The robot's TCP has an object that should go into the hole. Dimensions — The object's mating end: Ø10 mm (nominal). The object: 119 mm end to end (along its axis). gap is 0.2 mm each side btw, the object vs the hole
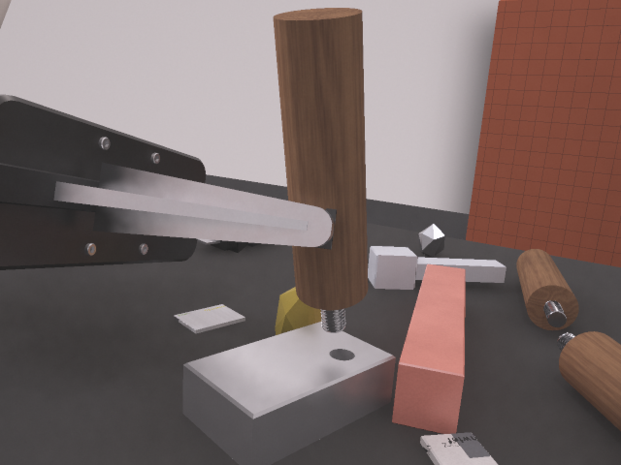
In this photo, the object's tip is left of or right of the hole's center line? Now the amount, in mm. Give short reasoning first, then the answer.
Tip at (333, 325), hole at (342, 354)
Gap along the axis ≈ 10.8 mm
Pushed straight in, it lands at (331, 350)
Its miss has a component of 10.6 px left
Scale that way ≈ 2.44 px/mm
Offset = 10.6 / 2.44 = 4.3 mm
Final answer: 4.3 mm left
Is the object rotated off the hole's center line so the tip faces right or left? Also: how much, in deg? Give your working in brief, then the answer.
Tip at (333, 325)
50 mm back along its center line: (328, 218)
If it were straight, that would be at (343, 206)
The difference has a component of 13.3 px left
At about 2.67 px/mm, that's 13.3 / 2.67 = 5.0 mm
Its top leans asin(5.0 / 50) = 6° that way, so its tip points right
Final answer: 6° right
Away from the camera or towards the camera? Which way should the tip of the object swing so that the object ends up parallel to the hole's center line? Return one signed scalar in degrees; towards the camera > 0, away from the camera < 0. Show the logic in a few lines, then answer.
If it were straight, the object would be seen about 67° from end-on
It's seen about 50° from end-on
Its top leans 67 - 50 = 17° towards the camera, so its tip points away from the camera
Final answer: +17
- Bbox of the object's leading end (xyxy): [322, 318, 345, 333]
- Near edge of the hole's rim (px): (341, 360)
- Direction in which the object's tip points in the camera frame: [0.06, 0.86, 0.50]
